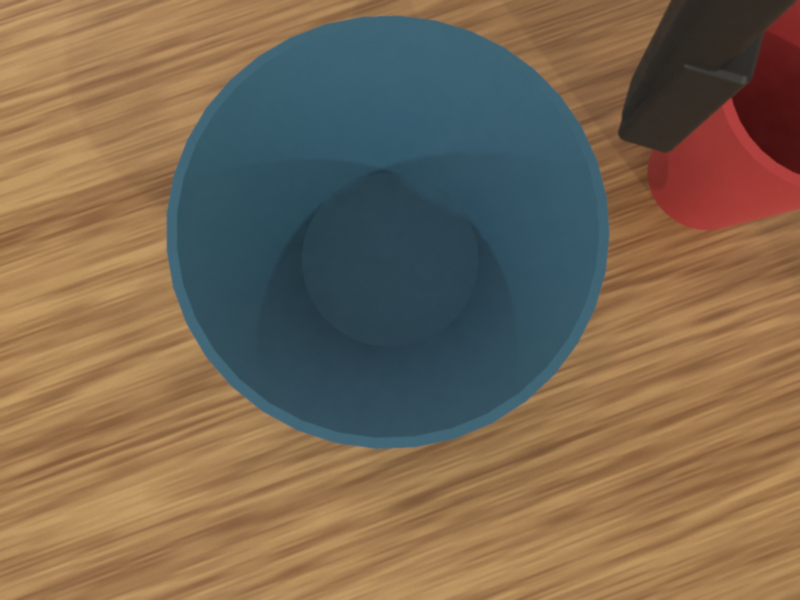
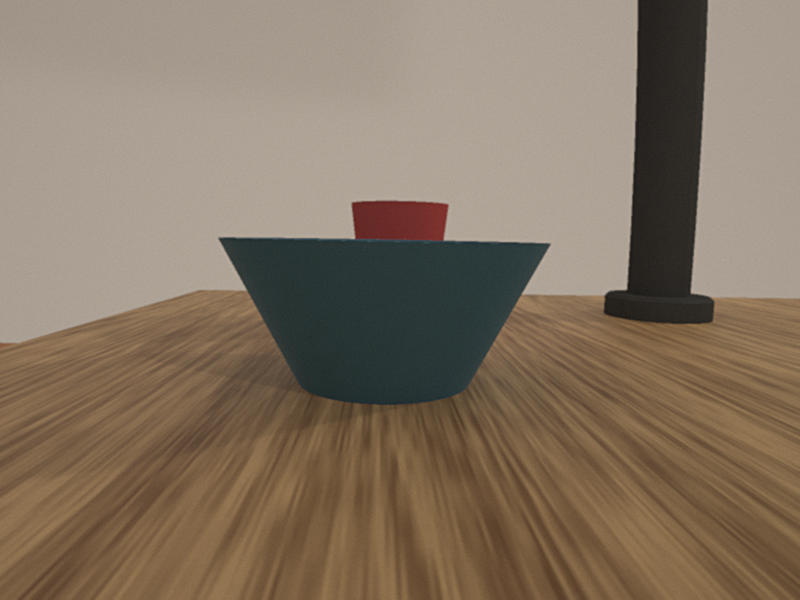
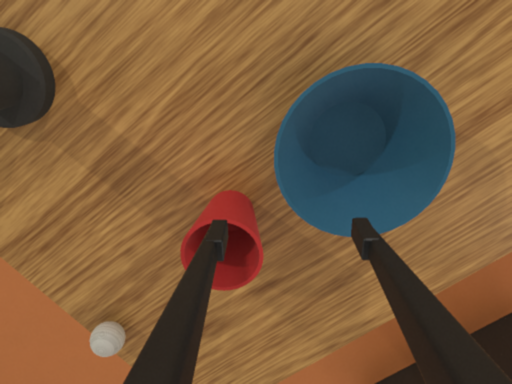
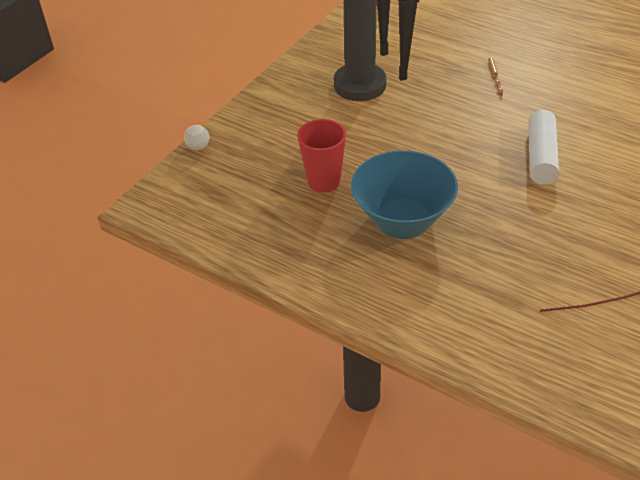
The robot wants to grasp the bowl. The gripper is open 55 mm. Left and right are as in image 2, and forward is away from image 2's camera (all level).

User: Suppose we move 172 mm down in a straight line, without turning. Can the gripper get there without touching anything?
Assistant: Yes.
